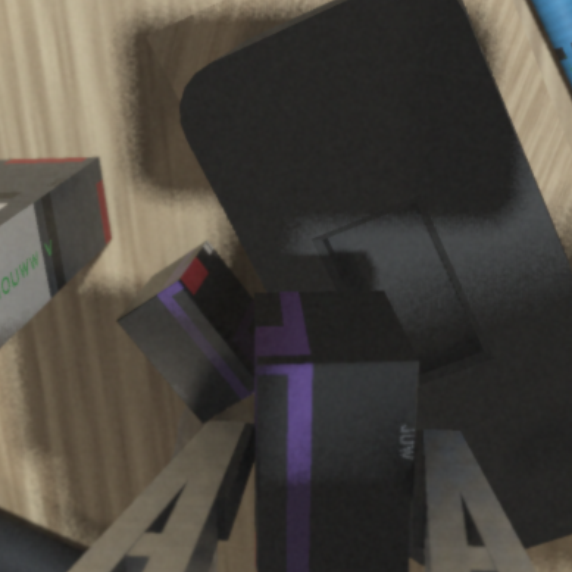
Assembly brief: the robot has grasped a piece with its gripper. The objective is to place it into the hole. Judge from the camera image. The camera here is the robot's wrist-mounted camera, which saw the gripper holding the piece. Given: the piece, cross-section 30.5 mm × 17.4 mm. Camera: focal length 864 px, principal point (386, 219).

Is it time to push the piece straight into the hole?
Not yet. Swing the piece's rear end 11° left and 8° farther from the camera, pivoting on its leading end. Twist it 26° counterclockwise, as seen from its rear end. Shift the piece 1.07 cm right. Then guide it straight in.

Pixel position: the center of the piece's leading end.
(317, 396)

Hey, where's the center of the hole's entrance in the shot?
(404, 299)

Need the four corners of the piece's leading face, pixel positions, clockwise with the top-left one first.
(254, 291), (383, 289), (376, 491), (254, 498)

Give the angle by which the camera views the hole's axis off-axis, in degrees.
25°

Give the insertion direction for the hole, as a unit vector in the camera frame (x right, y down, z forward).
[0.06, -0.33, 0.94]

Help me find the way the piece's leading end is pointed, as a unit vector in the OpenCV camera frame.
[-0.16, -0.23, 0.96]

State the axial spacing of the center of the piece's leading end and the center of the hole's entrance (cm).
3.71 cm

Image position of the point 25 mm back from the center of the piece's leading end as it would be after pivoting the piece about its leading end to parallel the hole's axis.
(287, 513)

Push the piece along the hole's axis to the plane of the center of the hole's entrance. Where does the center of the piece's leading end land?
(345, 287)

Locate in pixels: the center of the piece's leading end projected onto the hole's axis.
(393, 411)
